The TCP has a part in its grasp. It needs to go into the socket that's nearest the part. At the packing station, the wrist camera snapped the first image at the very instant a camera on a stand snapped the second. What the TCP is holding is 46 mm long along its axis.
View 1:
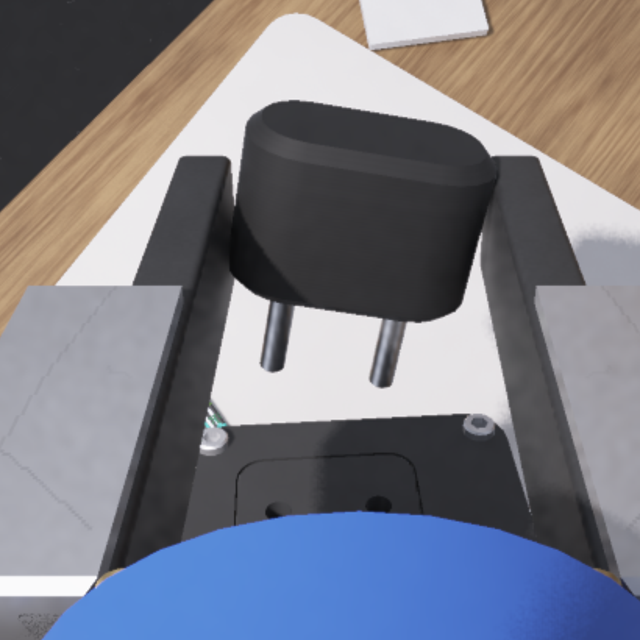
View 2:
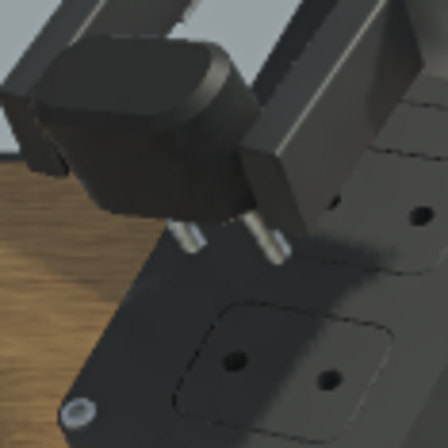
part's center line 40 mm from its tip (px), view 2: [138, 97]
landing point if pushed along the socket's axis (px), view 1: [328, 512]
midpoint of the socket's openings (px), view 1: [328, 508]
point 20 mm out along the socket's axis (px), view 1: [327, 427]
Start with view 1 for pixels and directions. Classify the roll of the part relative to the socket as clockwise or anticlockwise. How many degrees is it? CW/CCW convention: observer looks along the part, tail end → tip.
clockwise, 4 degrees
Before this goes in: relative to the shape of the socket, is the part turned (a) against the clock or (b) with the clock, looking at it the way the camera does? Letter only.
b
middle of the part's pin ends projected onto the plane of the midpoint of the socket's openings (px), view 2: [284, 366]
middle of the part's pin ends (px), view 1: [326, 374]
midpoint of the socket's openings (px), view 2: [281, 370]
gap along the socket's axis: 33 mm
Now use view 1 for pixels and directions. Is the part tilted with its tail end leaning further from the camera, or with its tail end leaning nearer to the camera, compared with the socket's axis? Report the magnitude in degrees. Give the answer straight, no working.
further, 2 degrees
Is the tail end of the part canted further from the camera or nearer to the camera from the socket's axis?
further
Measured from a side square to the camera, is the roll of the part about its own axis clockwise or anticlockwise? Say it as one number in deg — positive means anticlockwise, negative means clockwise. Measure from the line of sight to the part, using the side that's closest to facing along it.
5
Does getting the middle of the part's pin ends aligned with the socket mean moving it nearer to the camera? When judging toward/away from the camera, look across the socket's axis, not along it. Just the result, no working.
no
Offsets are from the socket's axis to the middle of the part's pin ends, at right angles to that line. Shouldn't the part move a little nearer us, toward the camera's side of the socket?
No
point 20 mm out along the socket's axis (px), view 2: [253, 300]
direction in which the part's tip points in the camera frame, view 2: [0.55, 0.64, 0.54]
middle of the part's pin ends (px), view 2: [237, 250]
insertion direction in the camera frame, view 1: [0.00, 0.88, 0.47]
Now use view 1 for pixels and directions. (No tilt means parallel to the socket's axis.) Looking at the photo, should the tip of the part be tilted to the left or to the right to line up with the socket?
To the right.
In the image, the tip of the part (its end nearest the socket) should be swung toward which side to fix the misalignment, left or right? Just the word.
right
